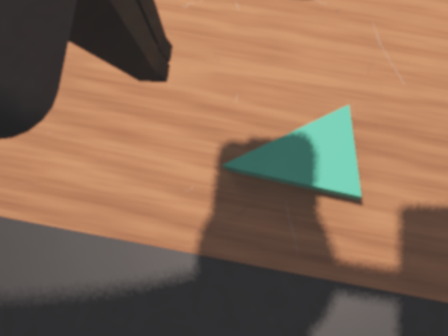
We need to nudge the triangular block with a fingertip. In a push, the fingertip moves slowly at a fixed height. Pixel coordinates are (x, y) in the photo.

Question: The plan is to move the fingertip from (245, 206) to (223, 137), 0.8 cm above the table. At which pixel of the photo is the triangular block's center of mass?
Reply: (311, 157)

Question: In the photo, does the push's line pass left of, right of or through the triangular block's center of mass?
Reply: Left of it

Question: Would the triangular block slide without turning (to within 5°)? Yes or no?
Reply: No
